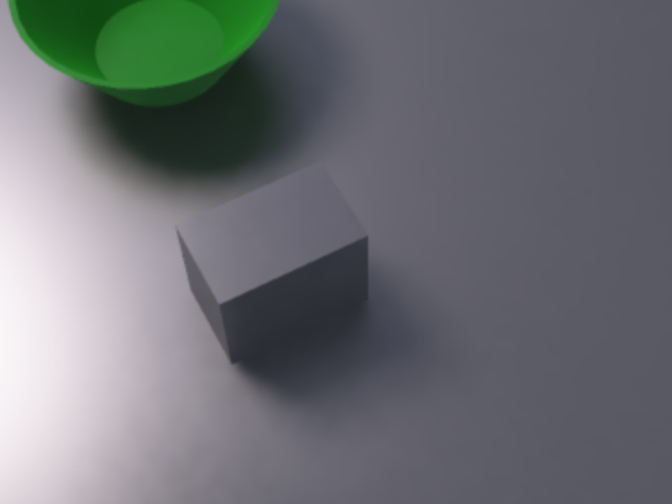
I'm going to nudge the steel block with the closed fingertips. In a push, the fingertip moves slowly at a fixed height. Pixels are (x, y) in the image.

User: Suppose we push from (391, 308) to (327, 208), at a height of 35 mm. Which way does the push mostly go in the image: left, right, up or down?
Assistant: up

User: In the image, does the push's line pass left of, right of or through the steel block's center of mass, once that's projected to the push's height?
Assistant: Right of it

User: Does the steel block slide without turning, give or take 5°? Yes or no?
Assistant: No
